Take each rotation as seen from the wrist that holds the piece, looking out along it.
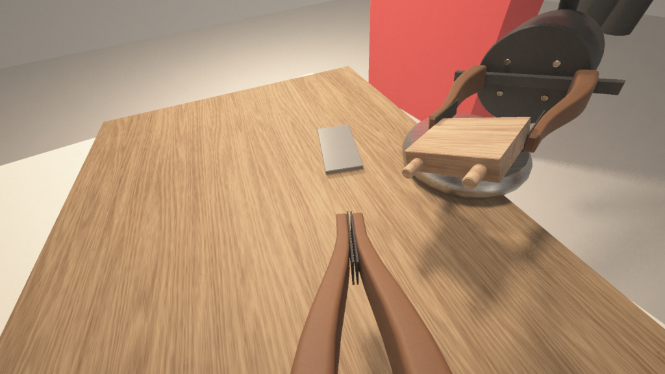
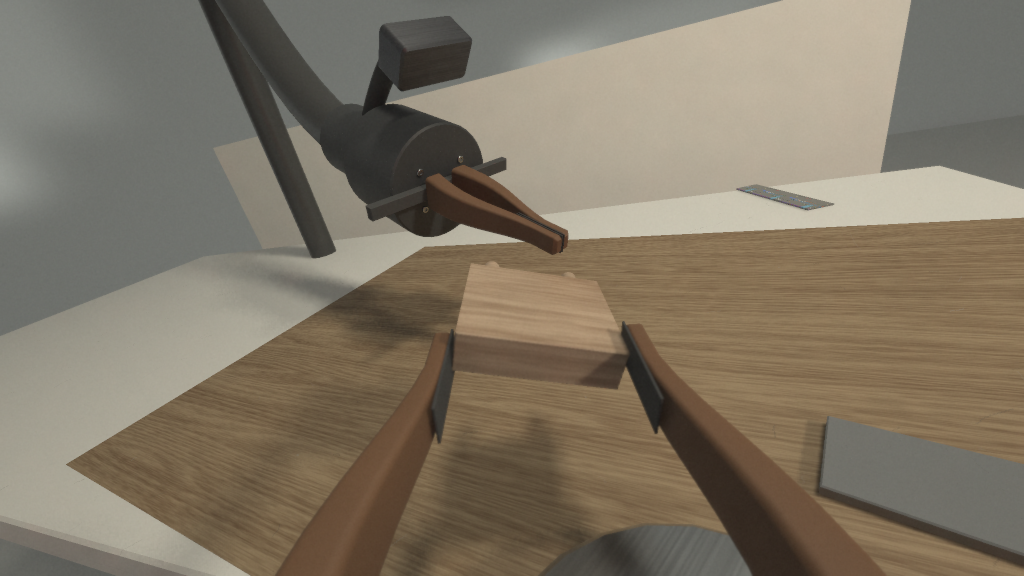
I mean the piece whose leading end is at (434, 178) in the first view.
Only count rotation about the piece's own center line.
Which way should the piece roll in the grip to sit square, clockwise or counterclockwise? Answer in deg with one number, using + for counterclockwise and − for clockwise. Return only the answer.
12
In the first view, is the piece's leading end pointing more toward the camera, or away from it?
Toward
